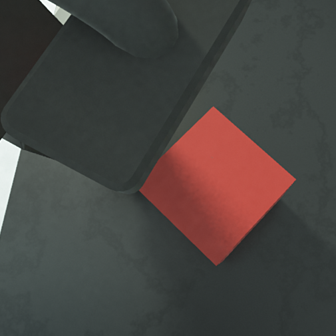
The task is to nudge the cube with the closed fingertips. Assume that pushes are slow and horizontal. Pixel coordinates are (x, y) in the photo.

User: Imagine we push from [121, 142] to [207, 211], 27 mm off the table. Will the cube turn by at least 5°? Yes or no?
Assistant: Yes
